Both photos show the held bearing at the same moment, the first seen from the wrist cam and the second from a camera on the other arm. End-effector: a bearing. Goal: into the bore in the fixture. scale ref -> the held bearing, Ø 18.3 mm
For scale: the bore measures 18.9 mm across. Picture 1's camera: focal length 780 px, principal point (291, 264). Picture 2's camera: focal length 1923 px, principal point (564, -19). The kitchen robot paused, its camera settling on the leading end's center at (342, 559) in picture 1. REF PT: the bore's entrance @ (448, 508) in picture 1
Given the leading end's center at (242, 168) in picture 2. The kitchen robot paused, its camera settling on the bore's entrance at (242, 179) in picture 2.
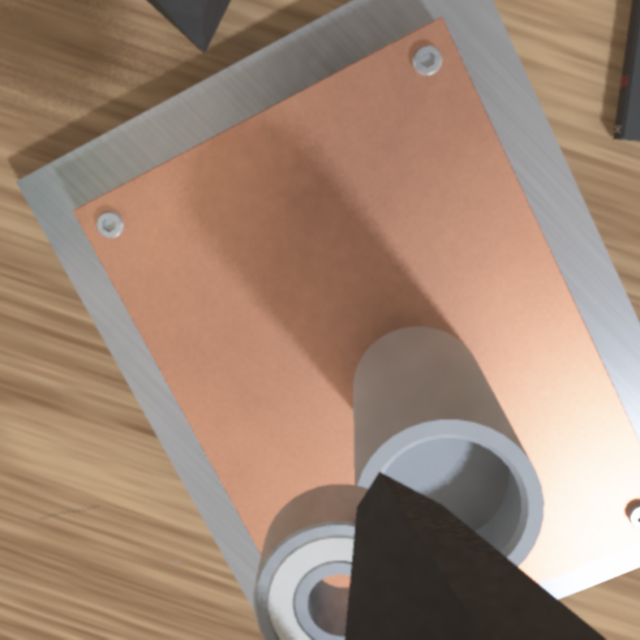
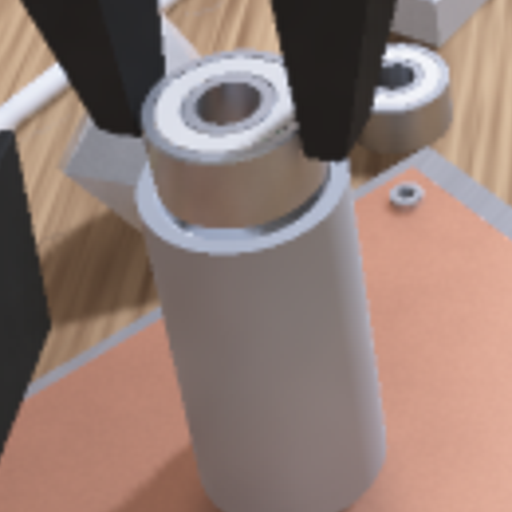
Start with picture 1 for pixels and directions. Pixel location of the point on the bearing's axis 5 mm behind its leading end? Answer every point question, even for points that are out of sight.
(341, 583)
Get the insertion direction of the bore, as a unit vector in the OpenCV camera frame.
[0.07, -0.18, 0.98]
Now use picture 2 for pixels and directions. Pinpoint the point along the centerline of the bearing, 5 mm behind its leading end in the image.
(234, 133)
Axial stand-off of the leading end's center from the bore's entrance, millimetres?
13.1 mm
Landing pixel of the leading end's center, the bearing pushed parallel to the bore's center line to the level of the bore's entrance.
(258, 259)
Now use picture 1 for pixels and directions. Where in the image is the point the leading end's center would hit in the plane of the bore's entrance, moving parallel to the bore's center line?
(343, 504)
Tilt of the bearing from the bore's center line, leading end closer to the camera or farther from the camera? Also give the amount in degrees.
1 degree farther
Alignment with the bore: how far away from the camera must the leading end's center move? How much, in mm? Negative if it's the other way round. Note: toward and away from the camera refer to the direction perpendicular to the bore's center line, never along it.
1.9
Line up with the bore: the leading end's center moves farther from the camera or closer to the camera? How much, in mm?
1.9 mm farther
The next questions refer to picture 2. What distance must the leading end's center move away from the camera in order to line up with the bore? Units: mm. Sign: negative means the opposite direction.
13.7
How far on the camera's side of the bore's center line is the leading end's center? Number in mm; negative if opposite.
13.7
